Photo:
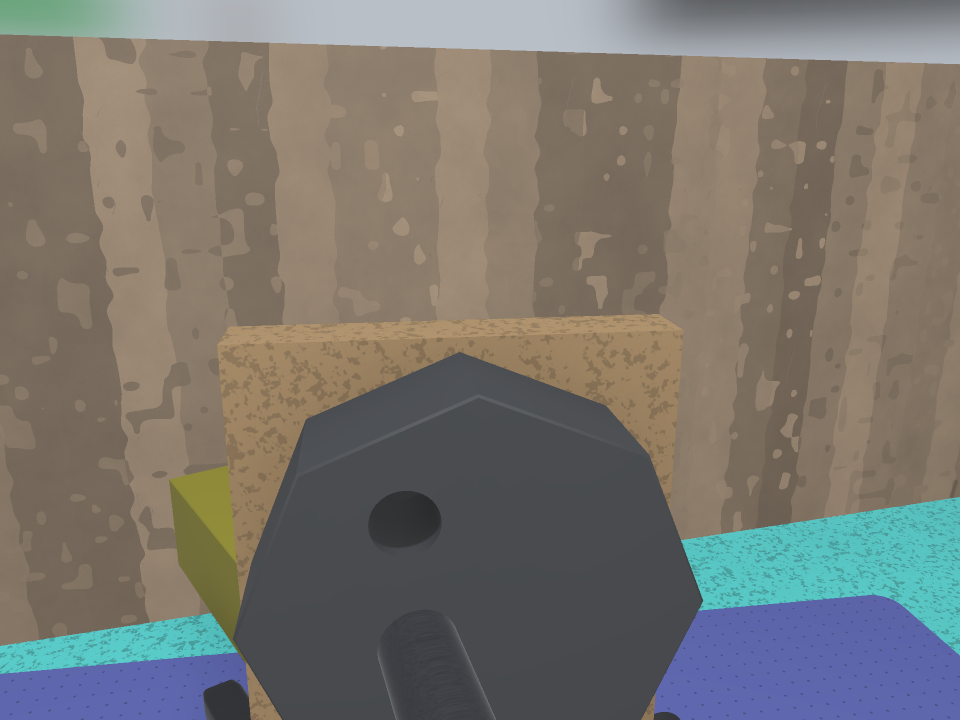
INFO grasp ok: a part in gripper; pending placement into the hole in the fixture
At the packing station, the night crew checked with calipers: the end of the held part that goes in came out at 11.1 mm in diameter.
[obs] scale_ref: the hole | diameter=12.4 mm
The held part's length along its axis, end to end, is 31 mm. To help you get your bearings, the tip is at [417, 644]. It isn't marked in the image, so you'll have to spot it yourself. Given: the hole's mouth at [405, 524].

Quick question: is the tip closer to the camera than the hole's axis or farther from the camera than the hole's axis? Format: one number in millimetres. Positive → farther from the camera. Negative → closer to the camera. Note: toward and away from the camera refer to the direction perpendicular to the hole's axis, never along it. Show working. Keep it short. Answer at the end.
Tip at [417, 644], hole at [405, 524]
Gap along the axis ≈ 28.7 mm
Pushed straight in, it lands at [405, 540]
Its miss has a component of 16.4 px farther from the camera
Scale that way ≈ 5.32 px/mm
Offset = 16.4 / 5.32 = 3.1 mm
So: 3.1
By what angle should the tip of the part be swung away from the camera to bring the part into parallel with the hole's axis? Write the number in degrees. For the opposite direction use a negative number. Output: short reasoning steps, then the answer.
Tip at [417, 644]
10 mm back along its center line: [436, 696]
If it were straight, that would be at [423, 693]
The difference has a component of 5.2 px farther from the camera
At about 6.76 px/mm, that's 5.2 / 6.76 = 0.8 mm
Its rear end leans asin(0.8 / 10) = 5° that way, so its tip points closer to the camera
So: 5
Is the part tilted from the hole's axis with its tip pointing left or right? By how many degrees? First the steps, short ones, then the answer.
Tip at [417, 644]
10 mm back along its center line: [436, 696]
If it were straight, that would be at [423, 693]
The difference has a component of 13.0 px right
At about 8.11 px/mm, that's 13.0 / 8.11 = 1.6 mm
Its rear end leans asin(1.6 / 10) = 9° that way, so its tip points left
So: 9° left
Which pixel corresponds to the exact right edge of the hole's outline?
[441, 519]
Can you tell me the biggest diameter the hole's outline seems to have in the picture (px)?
74
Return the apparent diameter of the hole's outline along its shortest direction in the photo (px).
65
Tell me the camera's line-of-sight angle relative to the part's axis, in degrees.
41
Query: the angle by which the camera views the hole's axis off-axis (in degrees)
28
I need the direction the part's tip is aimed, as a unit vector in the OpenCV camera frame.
[-0.30, -0.33, 0.89]
